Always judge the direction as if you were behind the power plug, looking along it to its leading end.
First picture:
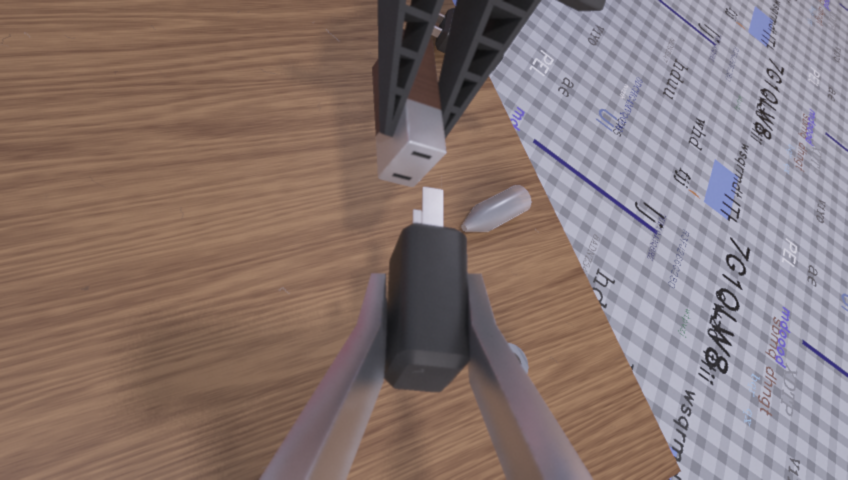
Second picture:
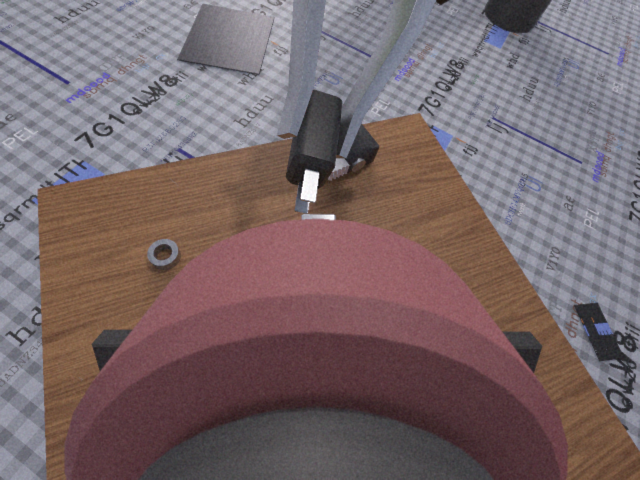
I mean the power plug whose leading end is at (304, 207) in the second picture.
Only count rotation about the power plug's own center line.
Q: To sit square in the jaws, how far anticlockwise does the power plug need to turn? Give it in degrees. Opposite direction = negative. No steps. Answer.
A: 14.4
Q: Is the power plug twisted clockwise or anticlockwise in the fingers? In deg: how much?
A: Clockwise, 14.4°
